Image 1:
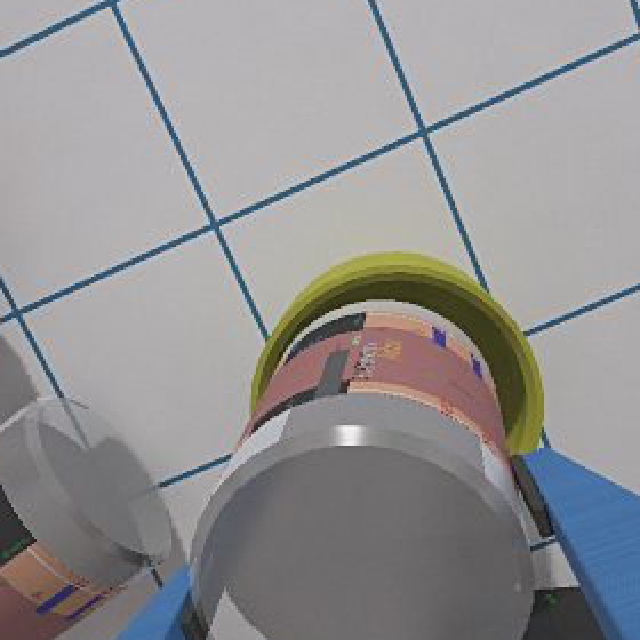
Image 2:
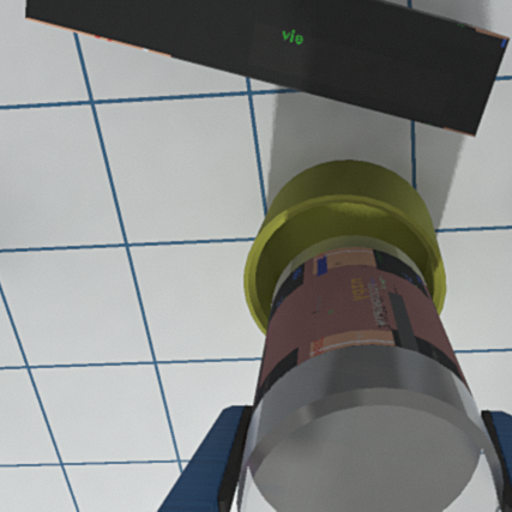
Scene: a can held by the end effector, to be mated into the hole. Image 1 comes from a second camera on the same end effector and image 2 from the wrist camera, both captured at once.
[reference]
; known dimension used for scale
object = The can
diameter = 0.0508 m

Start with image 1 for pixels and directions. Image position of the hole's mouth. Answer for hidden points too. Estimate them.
[396, 413]
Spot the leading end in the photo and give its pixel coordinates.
[383, 408]
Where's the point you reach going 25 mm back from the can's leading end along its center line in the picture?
[377, 452]
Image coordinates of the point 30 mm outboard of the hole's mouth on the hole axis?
[400, 451]
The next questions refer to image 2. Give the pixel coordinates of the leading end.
[350, 305]
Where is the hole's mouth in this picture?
[344, 289]
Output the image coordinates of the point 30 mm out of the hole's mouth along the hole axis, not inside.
[339, 346]
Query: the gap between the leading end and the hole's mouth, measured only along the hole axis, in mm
5 mm
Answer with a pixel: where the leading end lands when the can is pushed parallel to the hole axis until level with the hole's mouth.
[351, 297]
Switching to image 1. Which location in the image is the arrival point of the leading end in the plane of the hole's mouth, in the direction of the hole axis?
[382, 403]
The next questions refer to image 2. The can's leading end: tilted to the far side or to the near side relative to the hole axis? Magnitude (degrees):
far side, 5°
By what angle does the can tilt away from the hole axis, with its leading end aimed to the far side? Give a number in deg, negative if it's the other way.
5
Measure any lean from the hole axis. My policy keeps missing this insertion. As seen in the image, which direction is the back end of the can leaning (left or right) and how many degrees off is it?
Right, 5 degrees
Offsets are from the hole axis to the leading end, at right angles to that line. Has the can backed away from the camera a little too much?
Yes
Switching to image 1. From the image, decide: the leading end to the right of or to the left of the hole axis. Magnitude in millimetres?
left, 3 mm
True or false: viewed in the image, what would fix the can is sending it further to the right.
True
